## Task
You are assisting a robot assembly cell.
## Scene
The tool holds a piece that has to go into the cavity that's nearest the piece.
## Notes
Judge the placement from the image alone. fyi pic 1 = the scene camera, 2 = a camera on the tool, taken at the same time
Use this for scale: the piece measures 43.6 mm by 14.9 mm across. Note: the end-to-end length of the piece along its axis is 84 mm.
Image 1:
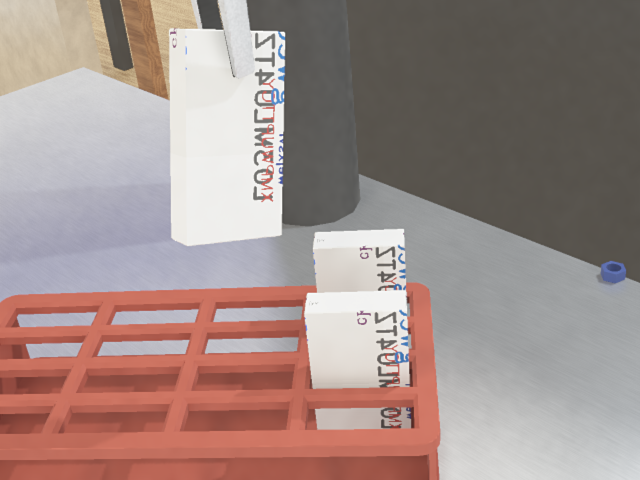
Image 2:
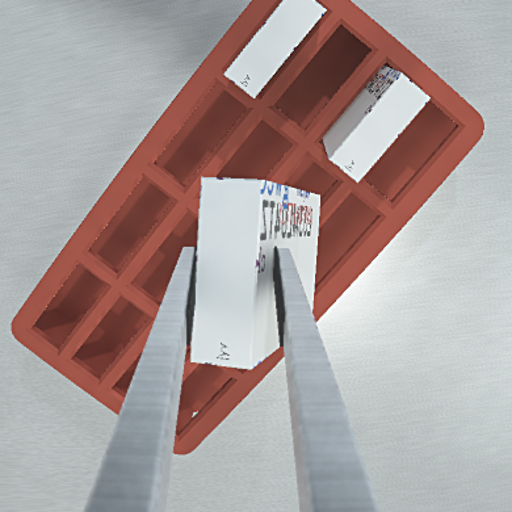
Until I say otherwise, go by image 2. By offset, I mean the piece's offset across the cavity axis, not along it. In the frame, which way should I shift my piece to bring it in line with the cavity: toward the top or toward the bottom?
bottom
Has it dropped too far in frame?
No
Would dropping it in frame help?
Yes
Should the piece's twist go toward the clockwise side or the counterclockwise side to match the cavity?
clockwise
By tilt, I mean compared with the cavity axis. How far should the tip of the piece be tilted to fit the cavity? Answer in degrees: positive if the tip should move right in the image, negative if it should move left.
-12°
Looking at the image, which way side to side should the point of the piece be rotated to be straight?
Left
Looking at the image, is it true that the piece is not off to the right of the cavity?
No
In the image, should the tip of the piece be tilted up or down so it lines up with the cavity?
up
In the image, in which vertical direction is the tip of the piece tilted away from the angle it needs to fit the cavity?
Down
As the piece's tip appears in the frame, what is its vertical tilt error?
Tip tilted down
